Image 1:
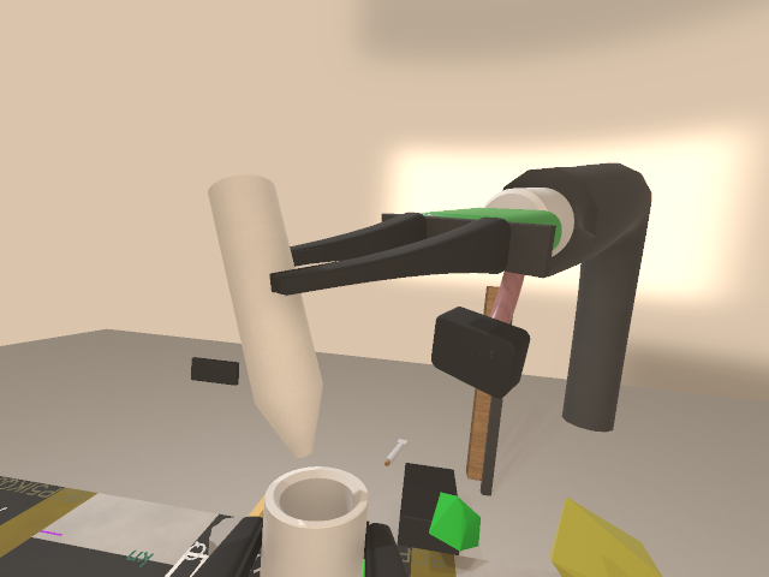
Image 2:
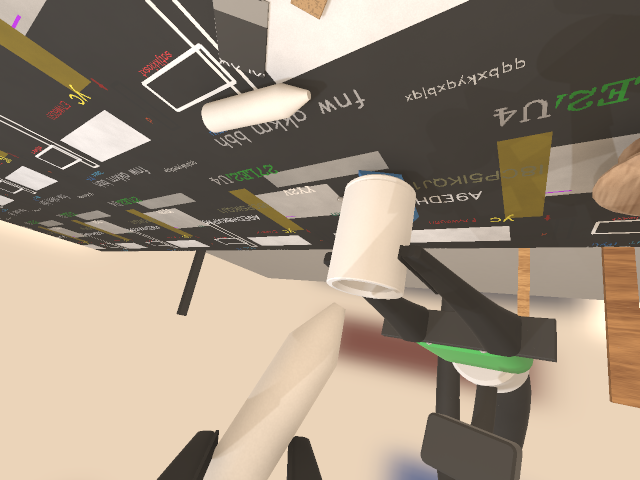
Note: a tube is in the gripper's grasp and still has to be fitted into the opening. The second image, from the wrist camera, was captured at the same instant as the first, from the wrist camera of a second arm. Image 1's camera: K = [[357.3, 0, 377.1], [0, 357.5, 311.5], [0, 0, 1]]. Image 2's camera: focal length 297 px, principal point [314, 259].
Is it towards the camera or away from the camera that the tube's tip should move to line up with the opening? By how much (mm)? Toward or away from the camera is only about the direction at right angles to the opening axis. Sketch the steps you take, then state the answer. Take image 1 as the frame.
Image 1: leading end at [304, 454], opening at [318, 492]
Image 2: leading end at [339, 306], opening at [363, 289]
Let g be the gap along the axis, d the offset away from image 1's camera, and s the offset to the right in image 1
s ≈ -5.3 mm
In image 1 it looks 11.0 mm out along the axis: 0.85 g + 0.53 d + 0.01 s = 11.0
In image 2 it looks 8.4 mm out along the axis: 0.98 g - 0.16 d - 0.14 s = 8.4
Solving: g = 8.9 mm, d = 6.6 mm
So: towards, 6.6 mm
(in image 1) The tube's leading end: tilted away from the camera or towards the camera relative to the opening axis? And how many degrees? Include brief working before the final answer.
If it were straight, the tube would be seen about 63° from end-on
It's seen about 77° from end-on
Its back end leans 77 - 63 = 14° away from the camera, so its leading end points towards the camera
So: towards, 14 degrees
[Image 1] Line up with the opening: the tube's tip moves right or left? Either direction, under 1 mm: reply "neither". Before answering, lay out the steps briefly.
Leading end at [304, 454], opening at [318, 492]
Gap along the axis ≈ 8.9 mm
Pushed straight in, it lands at [302, 480]
Its miss has a component of 16.6 px left
Scale that way ≈ 3.13 px/mm
Offset = 16.6 / 3.13 = 5.3 mm
So: right
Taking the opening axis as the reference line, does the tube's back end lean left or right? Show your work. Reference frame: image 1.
Leading end at [304, 454]
50 mm back along its center line: [270, 309]
If it were straight, that would be at [314, 304]
The difference has a component of 46.9 px left
At about 3.09 px/mm, that's 46.9 / 3.09 = 15.2 mm
Its back end leans asin(15.2 / 50) = 18° that way, so its leading end points right
So: left
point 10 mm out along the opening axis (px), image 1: [320, 462]
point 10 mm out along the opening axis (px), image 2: [359, 313]
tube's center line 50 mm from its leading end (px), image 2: [271, 415]
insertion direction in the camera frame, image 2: [0.21, -0.94, 0.27]
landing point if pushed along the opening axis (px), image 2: [343, 285]
